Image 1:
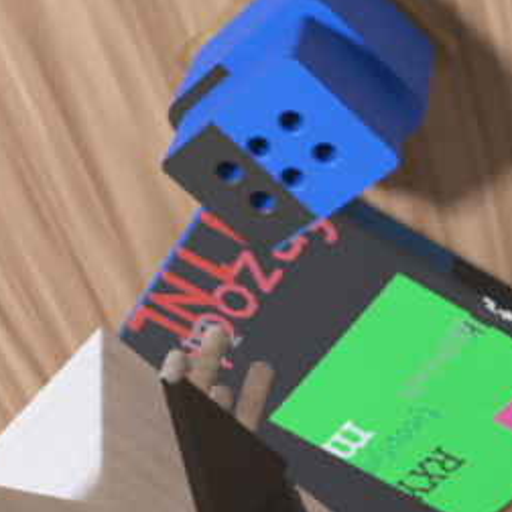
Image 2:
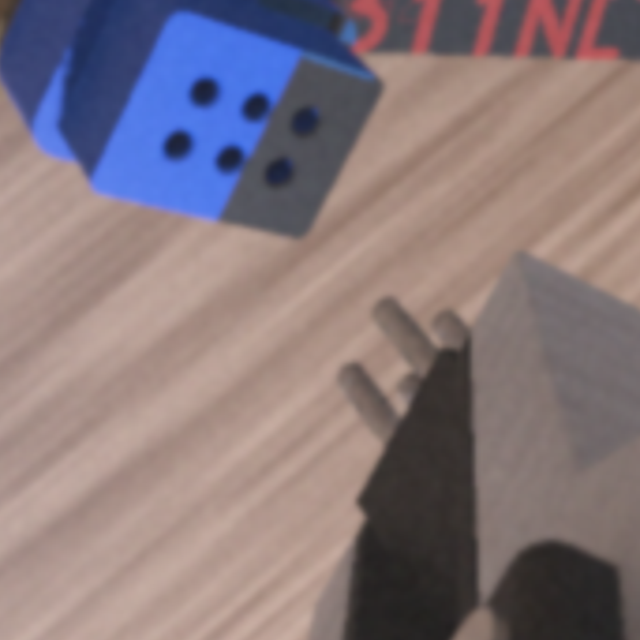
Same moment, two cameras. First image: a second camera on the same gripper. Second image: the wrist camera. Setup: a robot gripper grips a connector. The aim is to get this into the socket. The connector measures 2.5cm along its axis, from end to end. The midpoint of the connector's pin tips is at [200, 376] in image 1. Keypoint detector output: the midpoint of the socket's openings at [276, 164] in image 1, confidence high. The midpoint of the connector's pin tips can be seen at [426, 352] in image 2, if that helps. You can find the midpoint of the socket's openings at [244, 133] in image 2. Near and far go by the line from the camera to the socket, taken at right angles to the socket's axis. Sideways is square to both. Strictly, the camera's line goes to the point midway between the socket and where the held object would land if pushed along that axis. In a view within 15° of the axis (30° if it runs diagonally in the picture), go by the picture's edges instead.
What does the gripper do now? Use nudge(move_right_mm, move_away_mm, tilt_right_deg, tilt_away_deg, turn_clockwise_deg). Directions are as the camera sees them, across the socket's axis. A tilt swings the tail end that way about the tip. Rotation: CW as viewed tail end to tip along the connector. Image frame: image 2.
nudge(0.0, 0.0, 0, 0, 0)

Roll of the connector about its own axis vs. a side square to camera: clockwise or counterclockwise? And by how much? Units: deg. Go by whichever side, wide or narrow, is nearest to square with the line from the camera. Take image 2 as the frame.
Counterclockwise, 29.1°

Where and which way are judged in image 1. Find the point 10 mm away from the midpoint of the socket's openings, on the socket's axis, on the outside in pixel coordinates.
[256, 220]

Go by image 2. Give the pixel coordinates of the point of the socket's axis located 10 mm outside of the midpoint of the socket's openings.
[292, 191]

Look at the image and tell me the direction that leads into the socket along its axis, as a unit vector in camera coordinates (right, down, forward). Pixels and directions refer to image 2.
[-0.49, -0.45, 0.75]

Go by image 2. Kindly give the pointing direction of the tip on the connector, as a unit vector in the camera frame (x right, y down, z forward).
[-0.49, -0.45, 0.75]

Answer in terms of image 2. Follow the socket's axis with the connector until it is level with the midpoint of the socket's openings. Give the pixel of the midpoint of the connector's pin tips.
[244, 133]

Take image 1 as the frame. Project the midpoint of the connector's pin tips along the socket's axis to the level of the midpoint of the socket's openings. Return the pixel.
[276, 164]
